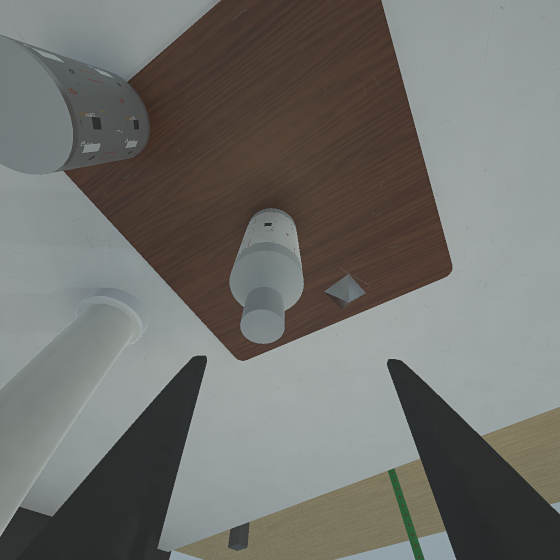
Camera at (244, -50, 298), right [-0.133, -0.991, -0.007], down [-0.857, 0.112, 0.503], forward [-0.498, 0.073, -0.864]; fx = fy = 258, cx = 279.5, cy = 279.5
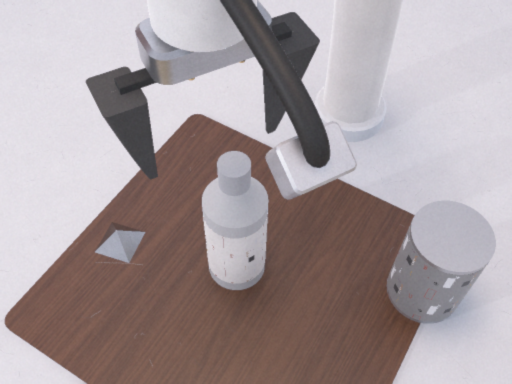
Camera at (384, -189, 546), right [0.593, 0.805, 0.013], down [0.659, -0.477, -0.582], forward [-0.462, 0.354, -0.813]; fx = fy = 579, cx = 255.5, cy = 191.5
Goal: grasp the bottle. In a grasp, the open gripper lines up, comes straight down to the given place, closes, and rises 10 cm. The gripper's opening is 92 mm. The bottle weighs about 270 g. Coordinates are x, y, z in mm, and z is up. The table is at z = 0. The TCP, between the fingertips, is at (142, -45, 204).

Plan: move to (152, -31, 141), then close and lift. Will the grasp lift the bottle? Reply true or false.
false

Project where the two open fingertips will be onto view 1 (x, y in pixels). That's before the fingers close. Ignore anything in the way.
(206, 281) and (336, 283)

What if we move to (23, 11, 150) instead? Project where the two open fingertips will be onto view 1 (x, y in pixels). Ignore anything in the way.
(198, 409) and (296, 410)

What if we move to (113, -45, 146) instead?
(236, 326) and (357, 329)

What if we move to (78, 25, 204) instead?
(130, 437) and (271, 440)

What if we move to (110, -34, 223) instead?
(194, 431) and (374, 435)

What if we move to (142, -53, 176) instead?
(231, 321) and (384, 324)

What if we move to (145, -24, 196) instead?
(171, 345) and (341, 348)

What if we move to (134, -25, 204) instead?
(173, 372) and (347, 376)

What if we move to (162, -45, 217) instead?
(186, 347) and (401, 351)
